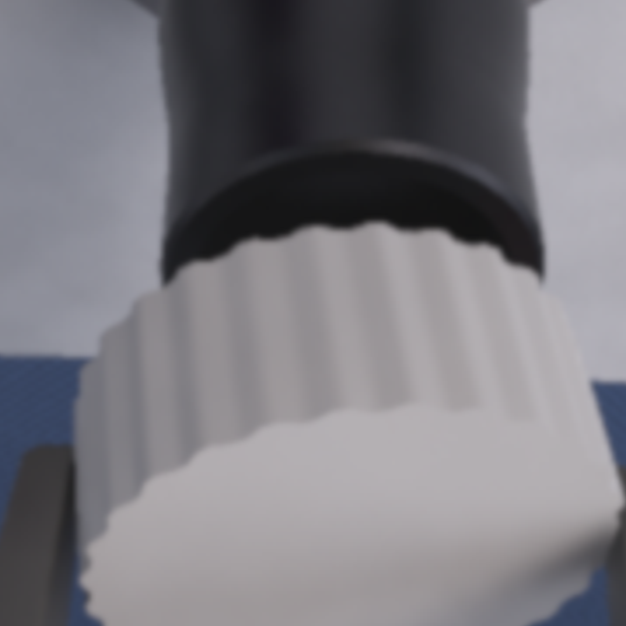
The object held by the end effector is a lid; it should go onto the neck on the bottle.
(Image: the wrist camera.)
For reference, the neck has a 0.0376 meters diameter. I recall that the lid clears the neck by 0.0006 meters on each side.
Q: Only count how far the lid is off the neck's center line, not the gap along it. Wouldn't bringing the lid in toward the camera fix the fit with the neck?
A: No
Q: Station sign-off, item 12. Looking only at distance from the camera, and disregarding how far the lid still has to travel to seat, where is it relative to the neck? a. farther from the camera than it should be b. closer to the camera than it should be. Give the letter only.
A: b
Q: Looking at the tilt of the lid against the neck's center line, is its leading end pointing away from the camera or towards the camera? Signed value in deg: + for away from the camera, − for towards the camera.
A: 1
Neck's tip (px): [353, 284]
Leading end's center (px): [329, 402]
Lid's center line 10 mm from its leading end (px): [344, 498]
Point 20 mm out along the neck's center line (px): [360, 458]
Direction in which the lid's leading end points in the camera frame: [-0.16, -0.85, 0.51]
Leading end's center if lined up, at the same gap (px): [359, 426]
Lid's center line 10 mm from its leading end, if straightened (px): [331, 501]
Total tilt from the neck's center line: 6°
